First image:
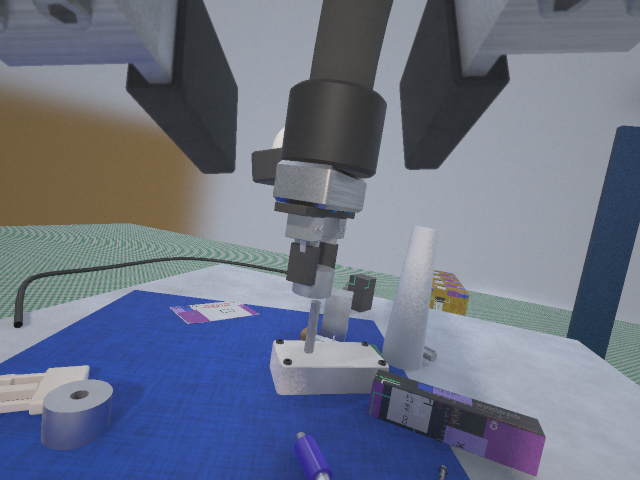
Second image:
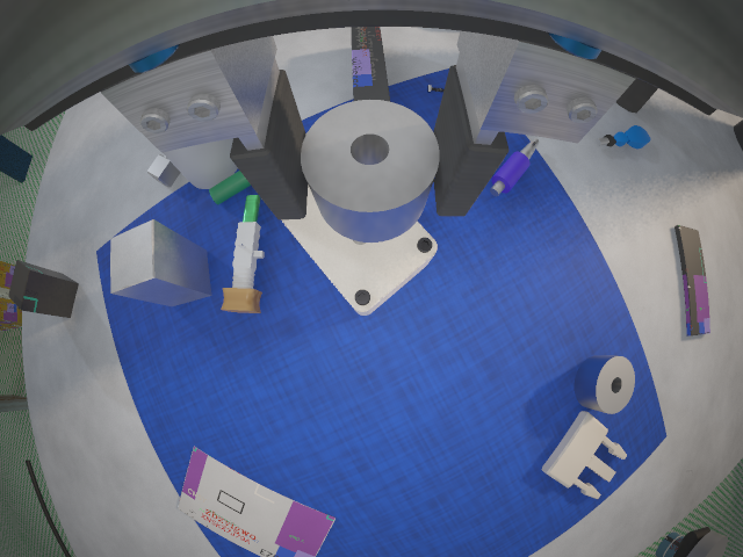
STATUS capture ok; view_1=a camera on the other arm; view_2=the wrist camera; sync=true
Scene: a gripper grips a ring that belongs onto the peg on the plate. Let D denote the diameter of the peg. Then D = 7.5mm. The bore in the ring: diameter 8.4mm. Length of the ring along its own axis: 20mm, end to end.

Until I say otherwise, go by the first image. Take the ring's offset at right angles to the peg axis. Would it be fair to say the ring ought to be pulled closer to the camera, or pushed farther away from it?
pushed

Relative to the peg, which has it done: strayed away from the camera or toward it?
toward

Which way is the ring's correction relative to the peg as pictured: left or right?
Right

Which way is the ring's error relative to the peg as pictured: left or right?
Left

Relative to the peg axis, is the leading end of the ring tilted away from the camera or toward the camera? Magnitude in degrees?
0°

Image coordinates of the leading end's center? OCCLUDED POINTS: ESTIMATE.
(311, 292)

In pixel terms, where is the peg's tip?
(316, 301)

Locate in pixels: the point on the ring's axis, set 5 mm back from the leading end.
(312, 286)

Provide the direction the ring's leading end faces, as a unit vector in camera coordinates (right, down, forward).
[-0.15, 0.98, 0.11]

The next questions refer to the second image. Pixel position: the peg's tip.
(353, 192)

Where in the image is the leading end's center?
(371, 190)

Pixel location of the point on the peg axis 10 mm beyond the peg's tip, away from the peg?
(351, 175)

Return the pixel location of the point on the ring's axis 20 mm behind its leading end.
(369, 149)

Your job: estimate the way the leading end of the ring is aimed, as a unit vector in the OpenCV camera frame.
[0.02, 0.19, 0.98]

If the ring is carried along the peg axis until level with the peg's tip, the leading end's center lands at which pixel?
(371, 201)

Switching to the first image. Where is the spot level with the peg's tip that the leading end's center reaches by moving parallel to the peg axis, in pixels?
(309, 301)

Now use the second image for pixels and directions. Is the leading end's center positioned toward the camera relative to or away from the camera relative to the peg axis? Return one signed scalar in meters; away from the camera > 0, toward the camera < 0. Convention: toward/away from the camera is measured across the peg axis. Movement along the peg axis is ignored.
-0.004

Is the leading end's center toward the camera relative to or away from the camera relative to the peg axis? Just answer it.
toward
